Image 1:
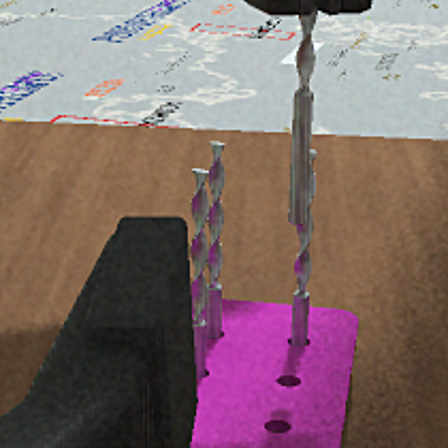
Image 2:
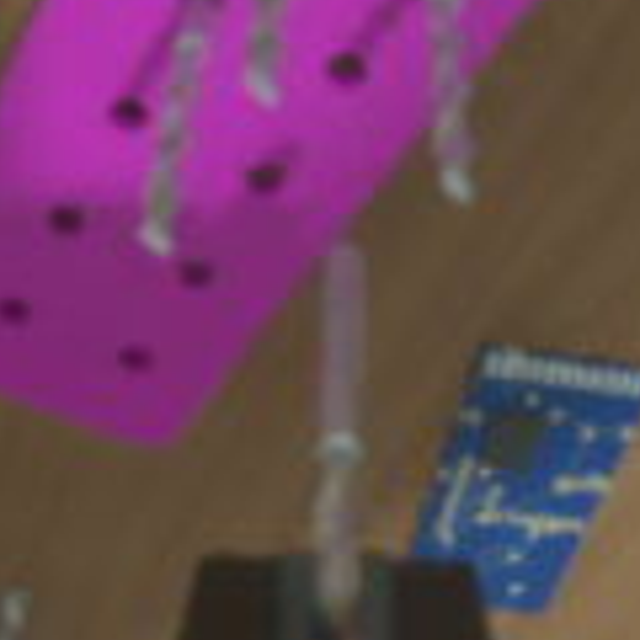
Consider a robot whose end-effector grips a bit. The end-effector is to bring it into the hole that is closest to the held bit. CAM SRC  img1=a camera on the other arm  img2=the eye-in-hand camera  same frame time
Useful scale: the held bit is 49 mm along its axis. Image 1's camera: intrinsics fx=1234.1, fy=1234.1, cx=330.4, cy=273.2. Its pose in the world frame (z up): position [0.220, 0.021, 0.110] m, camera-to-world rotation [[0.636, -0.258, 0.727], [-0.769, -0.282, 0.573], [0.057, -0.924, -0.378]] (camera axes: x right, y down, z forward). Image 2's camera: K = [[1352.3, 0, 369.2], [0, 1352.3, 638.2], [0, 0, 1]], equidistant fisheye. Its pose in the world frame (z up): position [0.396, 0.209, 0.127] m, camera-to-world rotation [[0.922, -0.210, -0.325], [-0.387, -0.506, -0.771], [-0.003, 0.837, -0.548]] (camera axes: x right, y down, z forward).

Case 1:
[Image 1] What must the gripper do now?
It's lined up and straight, so push it straight in.
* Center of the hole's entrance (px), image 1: [289, 381]
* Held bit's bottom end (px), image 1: [297, 222]
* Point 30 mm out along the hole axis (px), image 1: [297, 216]
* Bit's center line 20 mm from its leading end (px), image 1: [303, 103]
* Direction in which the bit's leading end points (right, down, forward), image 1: [-0.06, 0.92, 0.38]
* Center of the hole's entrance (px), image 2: [346, 69]
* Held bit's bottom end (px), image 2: [343, 255]
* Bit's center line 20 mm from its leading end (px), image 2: [339, 435]
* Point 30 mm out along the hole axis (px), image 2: [340, 266]
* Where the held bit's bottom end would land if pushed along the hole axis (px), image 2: [348, 67]
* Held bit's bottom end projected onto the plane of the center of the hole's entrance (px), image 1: [289, 380]
